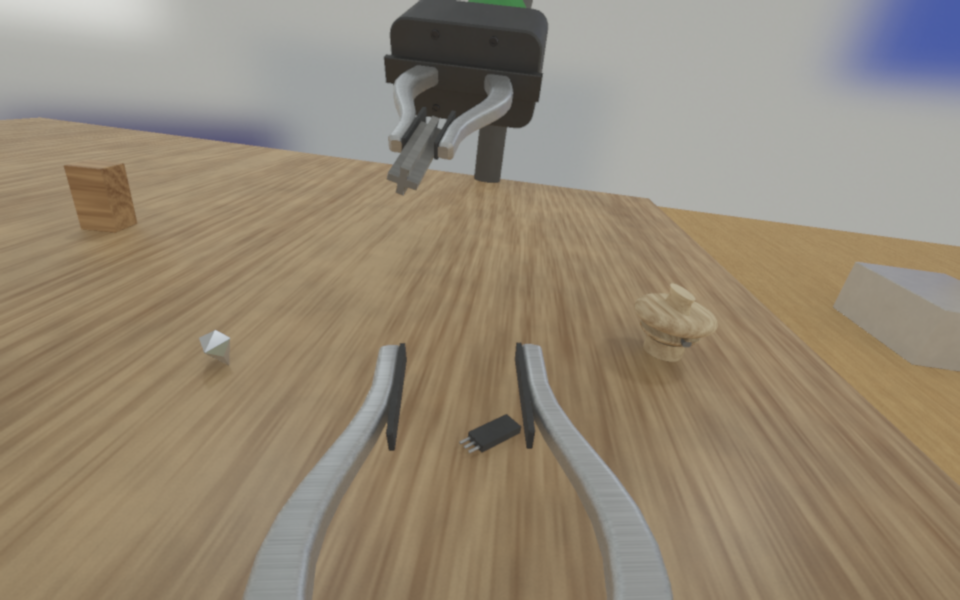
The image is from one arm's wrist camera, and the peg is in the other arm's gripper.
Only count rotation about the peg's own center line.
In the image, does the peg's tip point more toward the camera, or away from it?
toward

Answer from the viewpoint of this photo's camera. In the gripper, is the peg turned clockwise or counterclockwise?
clockwise

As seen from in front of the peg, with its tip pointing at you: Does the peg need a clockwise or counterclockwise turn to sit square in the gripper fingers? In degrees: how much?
counterclockwise, 14°
